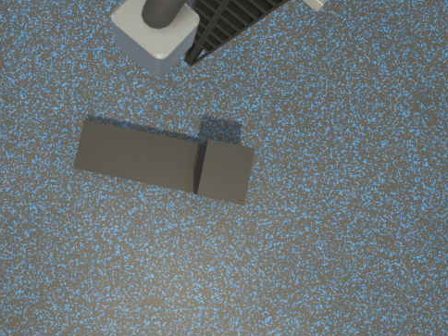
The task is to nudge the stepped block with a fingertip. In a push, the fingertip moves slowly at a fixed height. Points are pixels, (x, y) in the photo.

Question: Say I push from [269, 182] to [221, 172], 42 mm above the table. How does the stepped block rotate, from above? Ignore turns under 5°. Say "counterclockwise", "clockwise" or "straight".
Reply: straight
